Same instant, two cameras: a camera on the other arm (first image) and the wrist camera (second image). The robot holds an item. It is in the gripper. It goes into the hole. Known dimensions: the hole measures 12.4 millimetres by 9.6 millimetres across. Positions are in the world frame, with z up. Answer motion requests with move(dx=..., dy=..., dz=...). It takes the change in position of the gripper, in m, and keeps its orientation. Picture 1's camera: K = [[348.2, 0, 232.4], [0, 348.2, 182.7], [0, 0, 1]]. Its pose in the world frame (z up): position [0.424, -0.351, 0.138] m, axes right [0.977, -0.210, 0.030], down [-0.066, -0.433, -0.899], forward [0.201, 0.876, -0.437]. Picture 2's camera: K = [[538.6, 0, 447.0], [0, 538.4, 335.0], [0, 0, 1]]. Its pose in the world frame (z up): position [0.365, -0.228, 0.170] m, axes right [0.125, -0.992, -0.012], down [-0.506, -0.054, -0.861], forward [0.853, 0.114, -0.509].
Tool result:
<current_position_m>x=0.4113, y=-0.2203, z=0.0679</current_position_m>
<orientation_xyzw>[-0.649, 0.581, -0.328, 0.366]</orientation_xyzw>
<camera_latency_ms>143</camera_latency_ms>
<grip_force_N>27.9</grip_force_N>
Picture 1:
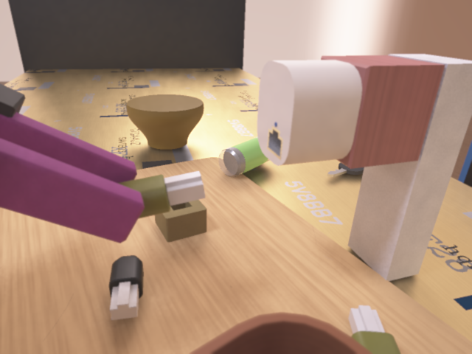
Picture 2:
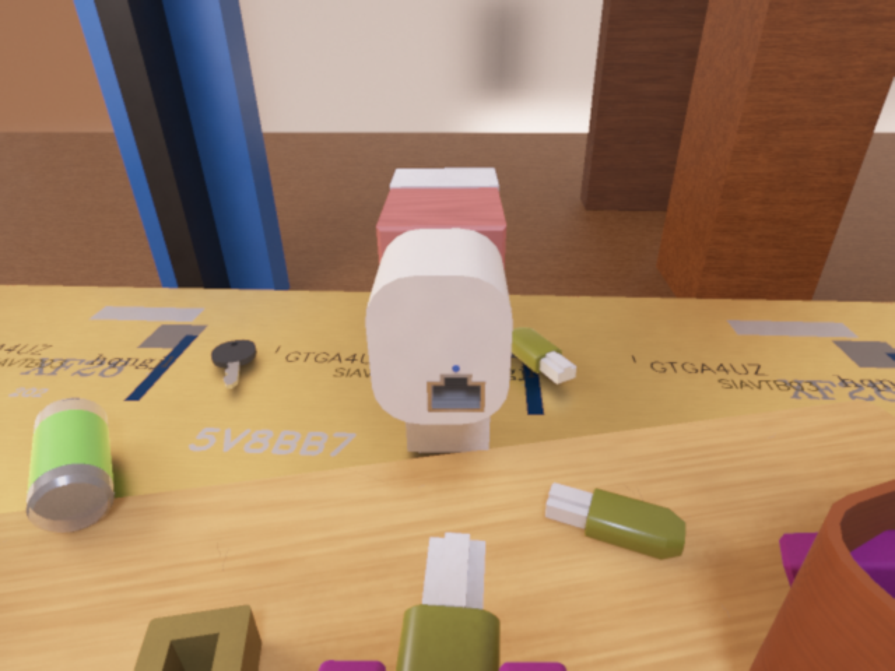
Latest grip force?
27.9 N
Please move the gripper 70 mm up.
move(dx=0.0000, dy=0.0000, dz=0.0700)
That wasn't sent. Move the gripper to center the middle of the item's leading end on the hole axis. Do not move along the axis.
move(dx=0.0000, dy=0.0003, dz=0.0154)
